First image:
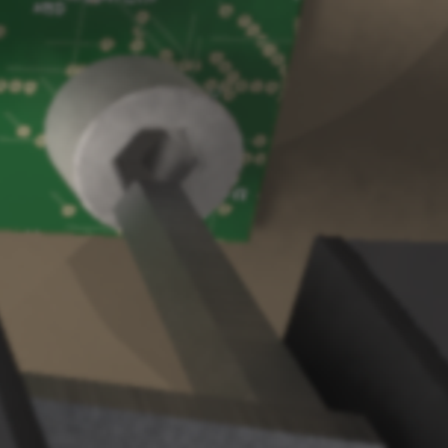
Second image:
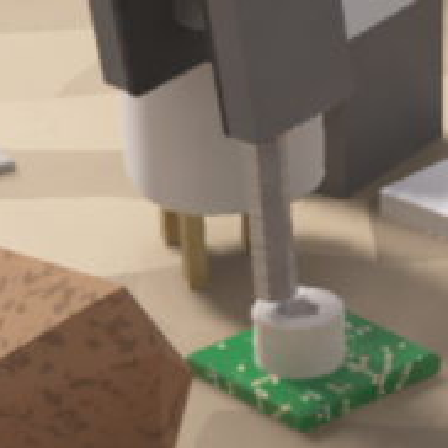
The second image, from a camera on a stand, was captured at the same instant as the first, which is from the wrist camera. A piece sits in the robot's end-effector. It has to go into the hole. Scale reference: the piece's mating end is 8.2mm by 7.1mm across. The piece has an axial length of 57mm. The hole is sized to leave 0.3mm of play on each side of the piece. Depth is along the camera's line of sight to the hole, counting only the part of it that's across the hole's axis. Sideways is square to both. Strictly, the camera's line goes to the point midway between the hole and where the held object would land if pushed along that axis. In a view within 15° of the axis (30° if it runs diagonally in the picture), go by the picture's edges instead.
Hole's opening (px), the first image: (158, 164)
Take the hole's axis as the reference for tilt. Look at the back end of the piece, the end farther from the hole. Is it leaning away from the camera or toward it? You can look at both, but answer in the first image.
Toward it
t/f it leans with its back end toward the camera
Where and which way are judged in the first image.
true
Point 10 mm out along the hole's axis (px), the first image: (196, 204)
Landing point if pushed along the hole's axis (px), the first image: (142, 200)
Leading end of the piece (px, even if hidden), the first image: (152, 211)
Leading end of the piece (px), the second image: (277, 298)
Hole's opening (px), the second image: (298, 306)
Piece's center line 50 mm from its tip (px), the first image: (280, 446)
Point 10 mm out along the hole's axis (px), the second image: (296, 258)
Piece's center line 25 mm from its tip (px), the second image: (265, 165)
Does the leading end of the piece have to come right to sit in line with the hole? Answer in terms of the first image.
Yes
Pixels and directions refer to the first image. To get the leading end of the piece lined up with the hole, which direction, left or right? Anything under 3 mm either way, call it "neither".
Right
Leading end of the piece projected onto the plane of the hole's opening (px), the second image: (277, 311)
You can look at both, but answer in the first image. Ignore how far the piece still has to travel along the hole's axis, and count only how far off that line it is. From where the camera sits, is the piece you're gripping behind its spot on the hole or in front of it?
Behind
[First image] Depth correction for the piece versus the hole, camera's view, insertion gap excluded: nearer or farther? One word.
nearer
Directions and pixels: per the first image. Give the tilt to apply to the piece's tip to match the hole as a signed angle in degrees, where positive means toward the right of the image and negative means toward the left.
-4°
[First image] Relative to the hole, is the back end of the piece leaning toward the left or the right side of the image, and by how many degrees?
Toward the left side, 4 degrees
